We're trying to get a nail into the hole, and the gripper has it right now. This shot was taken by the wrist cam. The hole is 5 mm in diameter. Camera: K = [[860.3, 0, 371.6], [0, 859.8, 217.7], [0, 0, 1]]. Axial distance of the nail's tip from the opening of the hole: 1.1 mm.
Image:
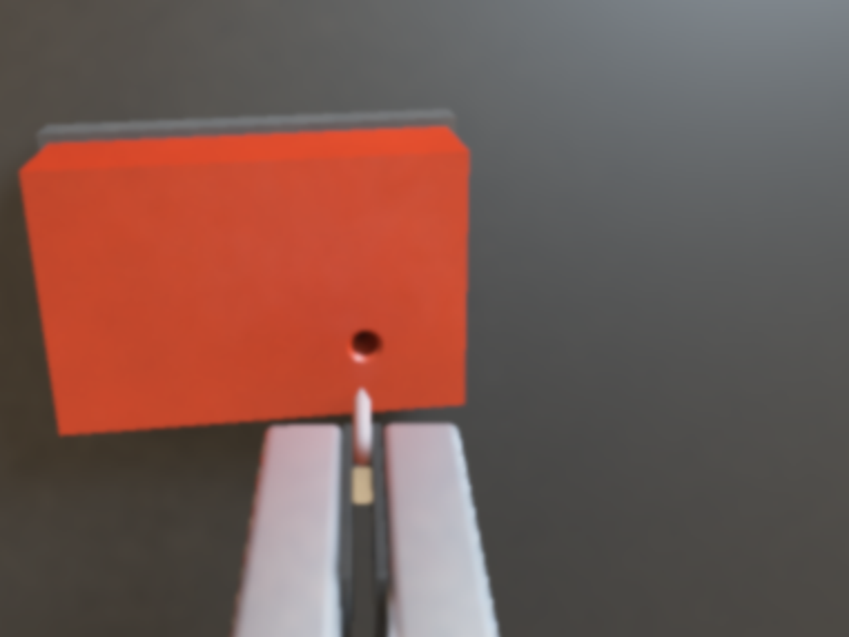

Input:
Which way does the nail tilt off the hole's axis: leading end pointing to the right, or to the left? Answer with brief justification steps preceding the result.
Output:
Leading end at (361, 389)
20 mm back along its center line: (362, 457)
If it were straight, that would be at (374, 454)
The difference has a component of 12.8 px to the left
At about 6.49 px/mm, that's 12.8 / 6.49 = 2.0 mm
Its tail end leans asin(2.0 / 20) = 6° that way, so its leading end points to the right
=> Right
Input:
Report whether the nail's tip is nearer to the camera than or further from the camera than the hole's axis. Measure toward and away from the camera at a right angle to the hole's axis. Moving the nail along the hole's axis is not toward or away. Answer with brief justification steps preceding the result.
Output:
Leading end at (361, 389), hole at (365, 345)
Gap along the axis ≈ 1.1 mm
Pushed straight in, it lands at (360, 386)
Its miss has a component of 38.8 px further from the camera
Scale that way ≈ 5.04 px/mm
Offset = 38.8 / 5.04 = 7.7 mm
=> Further
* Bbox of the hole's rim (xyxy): [351, 332, 379, 358]
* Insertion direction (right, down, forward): [-0.11, -0.32, 0.94]
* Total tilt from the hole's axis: 6°
